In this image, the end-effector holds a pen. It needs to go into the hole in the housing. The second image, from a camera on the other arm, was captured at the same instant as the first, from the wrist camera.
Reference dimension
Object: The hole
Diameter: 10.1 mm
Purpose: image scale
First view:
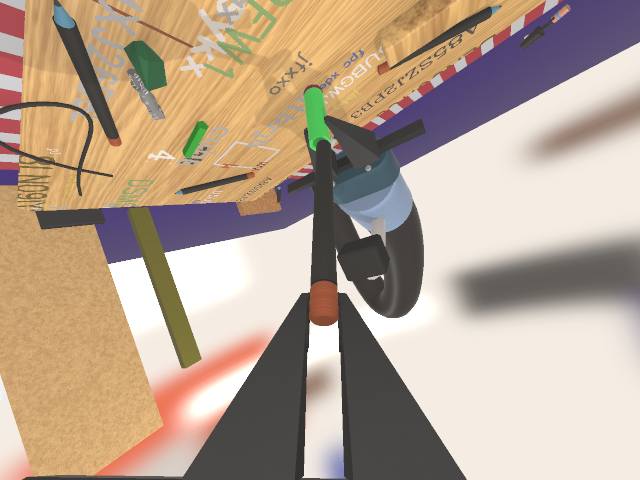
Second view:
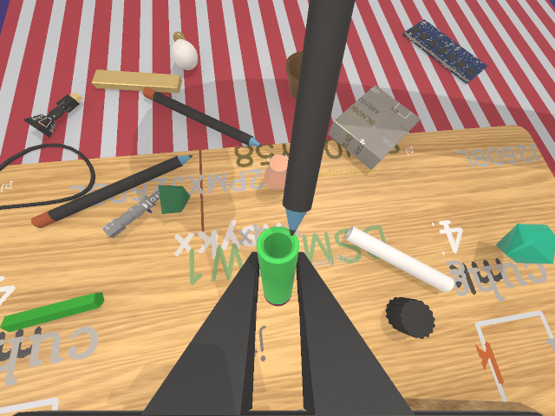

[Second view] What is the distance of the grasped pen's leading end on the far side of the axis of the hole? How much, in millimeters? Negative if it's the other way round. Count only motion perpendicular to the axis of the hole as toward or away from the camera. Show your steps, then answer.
The second view: leading end at [291, 235], hole at [277, 243]
The first view: leading end at [323, 138], hole at [320, 144]
Let g be the gap along the axis, d the offset away from the second view's camera, and s the offset to the right in the second view
s ≈ 4.7 mm
In the second view it looks 2.9 mm out along the axis: 0.51 g + 0.86 d - 0.05 s = 2.9
In the first view it looks -3.2 mm out along the axis: 0.74 g - 0.62 d - 0.26 s = -3.2
Solving: g = 0.3 mm, d = 3.5 mm
So: +3.5
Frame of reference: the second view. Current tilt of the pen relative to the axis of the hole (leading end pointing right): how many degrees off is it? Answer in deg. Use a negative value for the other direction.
-5
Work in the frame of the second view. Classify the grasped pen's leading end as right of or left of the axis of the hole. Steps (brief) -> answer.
Leading end at [291, 235], hole at [277, 243]
Gap along the axis ≈ 0.3 mm
Pushed straight in, it lands at [291, 235]
Its miss has a component of 13.5 px right
Scale that way ≈ 2.86 px/mm
Offset = 13.5 / 2.86 = 4.7 mm
So: right
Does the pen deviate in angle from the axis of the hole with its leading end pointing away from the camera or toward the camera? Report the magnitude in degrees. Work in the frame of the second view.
toward, 22°
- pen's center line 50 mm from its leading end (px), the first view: [323, 180]
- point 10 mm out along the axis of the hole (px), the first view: [321, 155]
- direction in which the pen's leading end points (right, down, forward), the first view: [0.01, -0.75, 0.67]
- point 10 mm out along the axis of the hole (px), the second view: [277, 226]
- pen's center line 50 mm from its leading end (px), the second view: [321, 64]
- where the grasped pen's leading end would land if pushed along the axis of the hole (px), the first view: [323, 138]
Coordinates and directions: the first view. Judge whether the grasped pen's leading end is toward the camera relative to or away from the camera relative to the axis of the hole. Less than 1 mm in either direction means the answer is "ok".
toward
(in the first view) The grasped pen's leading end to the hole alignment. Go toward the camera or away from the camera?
away
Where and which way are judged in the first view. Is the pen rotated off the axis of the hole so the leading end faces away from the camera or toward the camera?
away
